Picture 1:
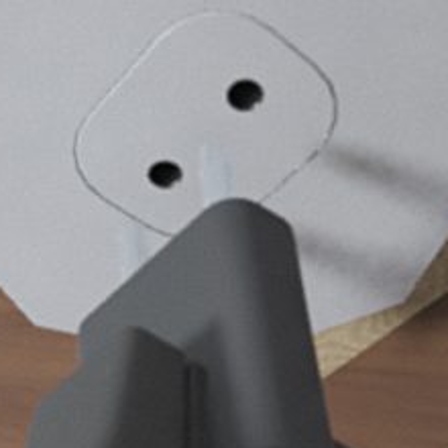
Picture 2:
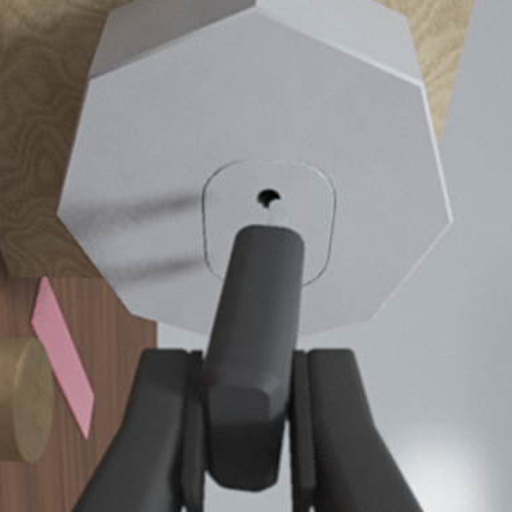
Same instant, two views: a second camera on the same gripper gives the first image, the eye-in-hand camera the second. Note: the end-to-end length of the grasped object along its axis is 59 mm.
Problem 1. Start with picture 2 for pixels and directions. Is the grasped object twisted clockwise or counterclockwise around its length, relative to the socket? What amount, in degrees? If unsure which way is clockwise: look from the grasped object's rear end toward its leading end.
0.3° counterclockwise

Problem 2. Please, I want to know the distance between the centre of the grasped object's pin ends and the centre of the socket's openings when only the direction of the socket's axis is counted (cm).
1.01

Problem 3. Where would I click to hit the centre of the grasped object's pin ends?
(277, 241)

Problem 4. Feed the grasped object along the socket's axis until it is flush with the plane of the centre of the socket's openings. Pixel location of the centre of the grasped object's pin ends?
(277, 214)

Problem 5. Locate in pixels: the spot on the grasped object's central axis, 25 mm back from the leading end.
(264, 315)

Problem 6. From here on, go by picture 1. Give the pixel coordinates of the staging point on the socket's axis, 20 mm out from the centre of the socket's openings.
(205, 222)

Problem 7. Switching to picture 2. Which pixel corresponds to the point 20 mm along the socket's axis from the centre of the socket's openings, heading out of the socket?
(266, 286)

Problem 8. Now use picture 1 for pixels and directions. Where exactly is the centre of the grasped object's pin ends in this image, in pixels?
(171, 191)

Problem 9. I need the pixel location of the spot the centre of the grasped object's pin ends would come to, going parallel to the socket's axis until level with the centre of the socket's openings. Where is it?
(171, 149)

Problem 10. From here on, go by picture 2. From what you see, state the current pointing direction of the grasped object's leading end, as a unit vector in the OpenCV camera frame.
[0.14, -0.76, 0.63]

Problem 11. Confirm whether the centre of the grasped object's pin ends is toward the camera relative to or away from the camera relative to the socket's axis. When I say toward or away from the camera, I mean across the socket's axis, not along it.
Toward

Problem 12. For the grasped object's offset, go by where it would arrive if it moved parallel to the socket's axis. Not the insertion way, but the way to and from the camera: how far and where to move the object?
5.0 mm farther from the camera

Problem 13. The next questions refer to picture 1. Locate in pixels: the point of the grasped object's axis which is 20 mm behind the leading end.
(181, 293)

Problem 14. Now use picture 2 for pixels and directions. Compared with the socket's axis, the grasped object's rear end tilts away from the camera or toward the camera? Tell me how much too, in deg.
1.3° toward

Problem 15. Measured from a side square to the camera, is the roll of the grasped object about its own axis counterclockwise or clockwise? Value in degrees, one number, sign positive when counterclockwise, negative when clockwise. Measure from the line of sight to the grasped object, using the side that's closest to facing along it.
6.4

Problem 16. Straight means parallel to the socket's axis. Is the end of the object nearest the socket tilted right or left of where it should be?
right

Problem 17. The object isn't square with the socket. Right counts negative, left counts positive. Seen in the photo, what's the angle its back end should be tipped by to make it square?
-6.7°

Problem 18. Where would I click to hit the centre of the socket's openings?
(267, 230)

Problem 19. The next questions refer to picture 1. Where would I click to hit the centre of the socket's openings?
(203, 136)

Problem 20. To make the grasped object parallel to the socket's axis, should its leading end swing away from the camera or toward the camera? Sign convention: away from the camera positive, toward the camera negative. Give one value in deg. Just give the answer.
5.3

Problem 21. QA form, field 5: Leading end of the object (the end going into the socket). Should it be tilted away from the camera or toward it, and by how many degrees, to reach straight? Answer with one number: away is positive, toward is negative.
5.3°
